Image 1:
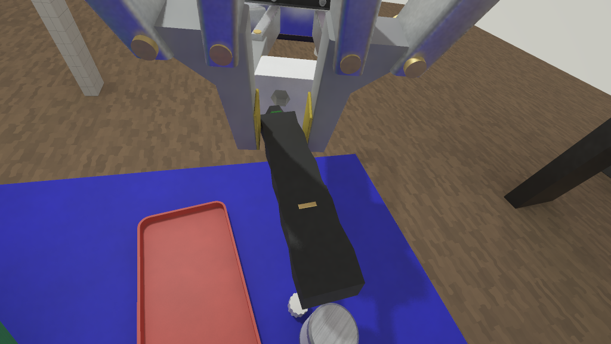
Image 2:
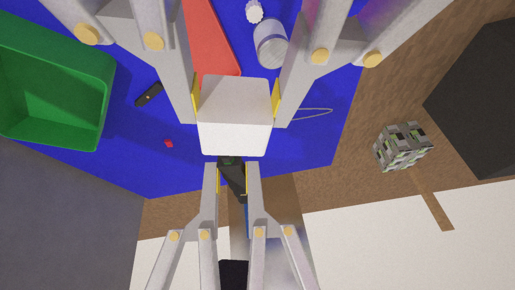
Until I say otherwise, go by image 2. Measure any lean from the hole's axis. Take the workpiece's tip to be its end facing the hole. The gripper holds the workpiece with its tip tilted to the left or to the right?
The tip is tilted to the left.

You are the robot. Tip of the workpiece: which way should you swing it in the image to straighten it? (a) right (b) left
a

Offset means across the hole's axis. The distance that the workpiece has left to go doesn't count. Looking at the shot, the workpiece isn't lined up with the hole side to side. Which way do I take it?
Right

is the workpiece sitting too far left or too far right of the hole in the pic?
too far left

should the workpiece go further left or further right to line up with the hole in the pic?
further right
